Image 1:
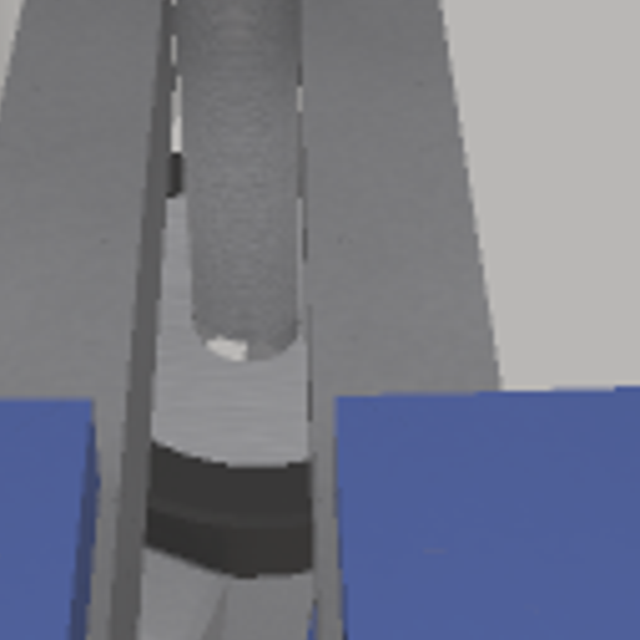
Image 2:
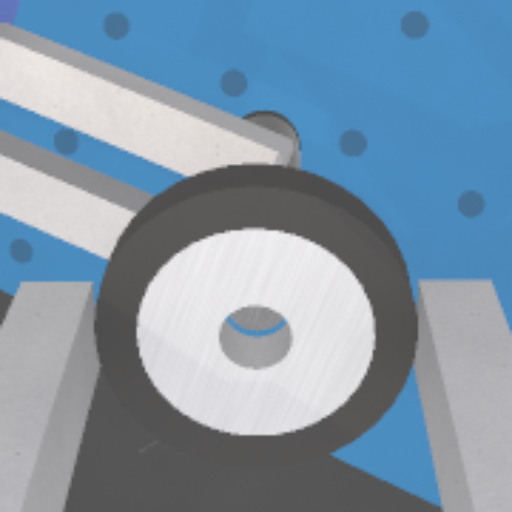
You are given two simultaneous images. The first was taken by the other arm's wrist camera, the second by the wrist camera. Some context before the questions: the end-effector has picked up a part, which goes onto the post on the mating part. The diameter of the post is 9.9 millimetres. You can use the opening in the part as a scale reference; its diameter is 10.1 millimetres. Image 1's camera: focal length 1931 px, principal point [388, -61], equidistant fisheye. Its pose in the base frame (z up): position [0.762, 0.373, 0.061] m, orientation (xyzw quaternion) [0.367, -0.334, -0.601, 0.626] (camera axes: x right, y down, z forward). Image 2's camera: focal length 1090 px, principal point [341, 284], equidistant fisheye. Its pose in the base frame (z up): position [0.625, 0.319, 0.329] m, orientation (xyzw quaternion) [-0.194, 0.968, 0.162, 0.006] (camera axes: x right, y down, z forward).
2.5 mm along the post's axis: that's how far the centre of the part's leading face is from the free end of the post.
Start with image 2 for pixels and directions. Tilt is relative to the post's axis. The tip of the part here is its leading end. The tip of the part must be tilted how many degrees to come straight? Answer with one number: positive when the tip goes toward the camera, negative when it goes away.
-6.3°
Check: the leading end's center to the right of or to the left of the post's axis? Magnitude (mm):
0.0 mm
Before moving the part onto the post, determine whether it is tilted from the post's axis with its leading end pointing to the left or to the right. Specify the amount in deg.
Right, 0.1°
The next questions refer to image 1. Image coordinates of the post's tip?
[246, 300]
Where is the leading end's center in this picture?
[246, 318]
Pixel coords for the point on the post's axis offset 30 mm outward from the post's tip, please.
[254, 490]
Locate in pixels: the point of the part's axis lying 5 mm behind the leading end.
[242, 351]
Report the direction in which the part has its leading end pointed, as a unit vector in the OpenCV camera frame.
[0.13, -0.76, -0.64]
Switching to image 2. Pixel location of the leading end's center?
[257, 306]
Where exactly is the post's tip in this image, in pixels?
[257, 299]
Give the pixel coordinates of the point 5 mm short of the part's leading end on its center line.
[256, 323]
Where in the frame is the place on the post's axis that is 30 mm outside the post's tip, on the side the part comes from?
[253, 390]
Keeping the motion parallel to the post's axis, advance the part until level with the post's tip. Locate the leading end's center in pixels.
[257, 300]
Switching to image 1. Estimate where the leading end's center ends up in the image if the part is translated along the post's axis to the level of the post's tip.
[246, 300]
